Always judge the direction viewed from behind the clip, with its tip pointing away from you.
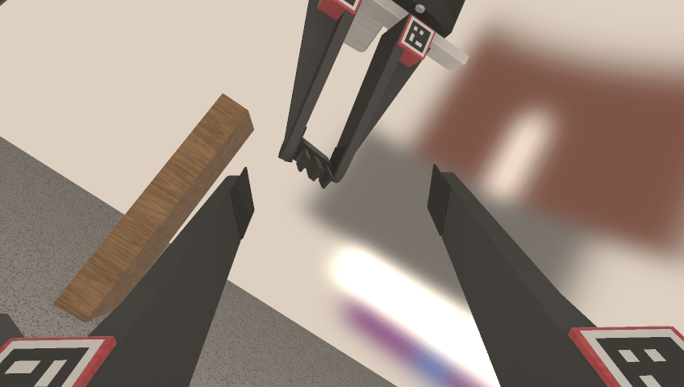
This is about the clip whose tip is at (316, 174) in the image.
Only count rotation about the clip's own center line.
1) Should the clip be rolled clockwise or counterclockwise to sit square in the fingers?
clockwise
